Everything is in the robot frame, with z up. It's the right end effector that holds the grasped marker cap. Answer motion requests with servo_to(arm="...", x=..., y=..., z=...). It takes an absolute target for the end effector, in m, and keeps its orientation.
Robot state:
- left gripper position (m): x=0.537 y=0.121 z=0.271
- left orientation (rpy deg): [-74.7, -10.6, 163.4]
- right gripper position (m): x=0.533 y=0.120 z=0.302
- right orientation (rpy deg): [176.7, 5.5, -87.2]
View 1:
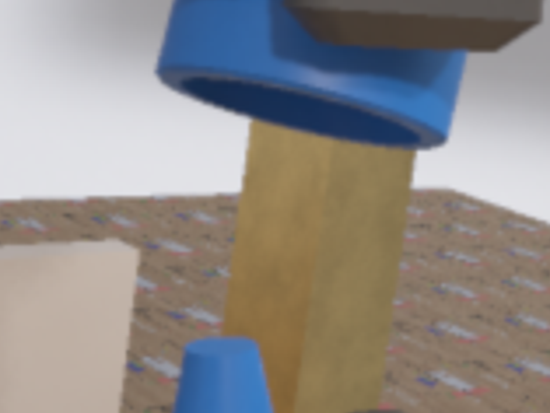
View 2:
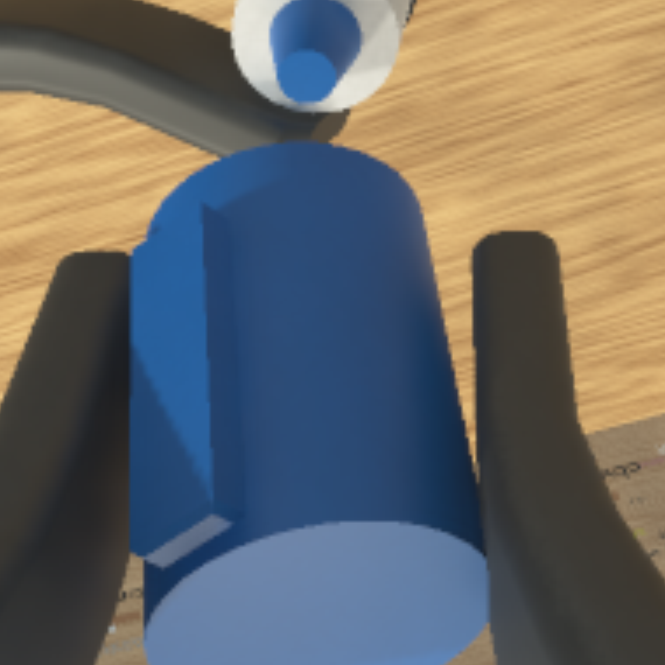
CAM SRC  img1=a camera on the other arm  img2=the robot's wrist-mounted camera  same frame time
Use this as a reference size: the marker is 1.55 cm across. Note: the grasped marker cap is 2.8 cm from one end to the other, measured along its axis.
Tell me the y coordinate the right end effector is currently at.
0.120
